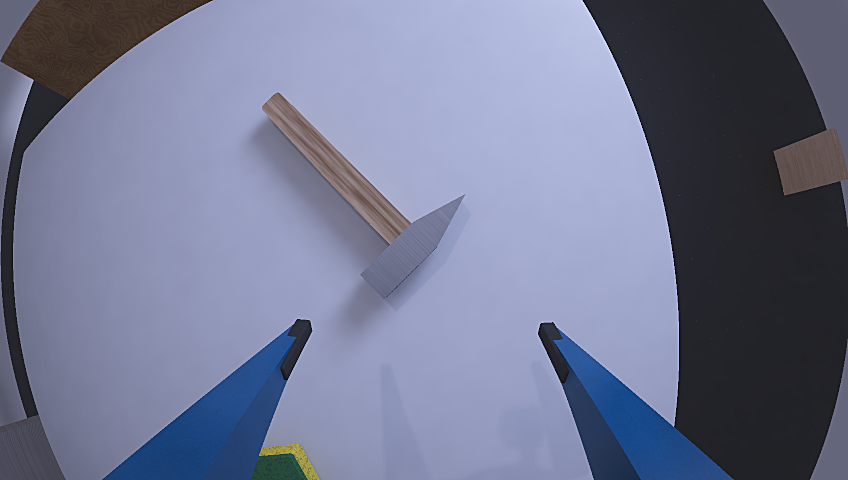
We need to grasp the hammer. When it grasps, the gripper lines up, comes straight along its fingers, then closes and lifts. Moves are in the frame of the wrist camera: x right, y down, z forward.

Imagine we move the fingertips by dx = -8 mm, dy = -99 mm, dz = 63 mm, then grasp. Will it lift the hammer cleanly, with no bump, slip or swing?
No
